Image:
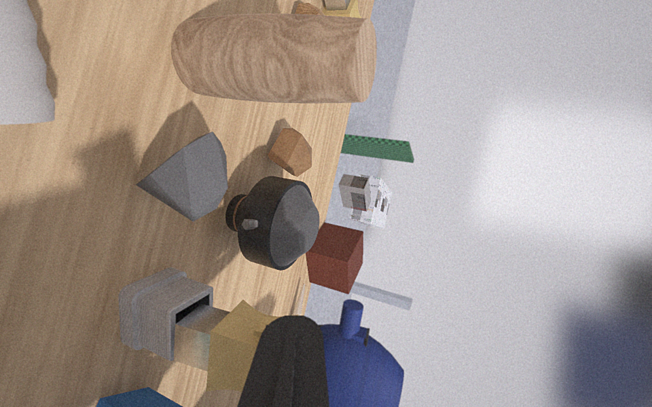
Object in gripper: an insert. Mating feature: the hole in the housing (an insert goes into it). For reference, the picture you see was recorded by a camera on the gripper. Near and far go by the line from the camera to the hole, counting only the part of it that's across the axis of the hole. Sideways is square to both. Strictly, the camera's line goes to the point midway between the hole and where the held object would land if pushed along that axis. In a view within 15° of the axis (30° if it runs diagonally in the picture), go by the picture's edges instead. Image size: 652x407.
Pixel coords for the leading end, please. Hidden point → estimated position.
[187, 330]

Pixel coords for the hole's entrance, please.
[193, 322]

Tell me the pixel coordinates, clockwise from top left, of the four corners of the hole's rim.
[175, 313], [209, 293], [208, 329], [175, 353]

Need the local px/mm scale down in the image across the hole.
2.7

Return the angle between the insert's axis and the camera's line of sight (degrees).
62

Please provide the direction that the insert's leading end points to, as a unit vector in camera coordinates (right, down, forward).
[-0.96, -0.19, 0.19]

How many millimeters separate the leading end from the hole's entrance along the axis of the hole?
1.7 mm

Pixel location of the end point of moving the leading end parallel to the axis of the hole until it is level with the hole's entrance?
[184, 329]

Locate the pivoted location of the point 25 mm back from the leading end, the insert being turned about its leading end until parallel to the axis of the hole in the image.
[236, 352]

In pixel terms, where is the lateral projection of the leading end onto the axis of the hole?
[196, 323]

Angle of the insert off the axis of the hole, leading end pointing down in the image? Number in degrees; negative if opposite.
6

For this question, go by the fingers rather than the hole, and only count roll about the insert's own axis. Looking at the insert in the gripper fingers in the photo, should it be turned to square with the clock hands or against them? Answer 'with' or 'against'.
against

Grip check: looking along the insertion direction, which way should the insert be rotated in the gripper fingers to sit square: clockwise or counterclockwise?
Counterclockwise

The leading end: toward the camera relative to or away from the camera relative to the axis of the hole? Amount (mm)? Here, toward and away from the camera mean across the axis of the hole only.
3.1 mm toward

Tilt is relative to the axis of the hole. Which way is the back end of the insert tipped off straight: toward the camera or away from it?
The back end is tipped away from the camera.

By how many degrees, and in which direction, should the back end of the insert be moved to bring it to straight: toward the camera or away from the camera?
8°, toward the camera
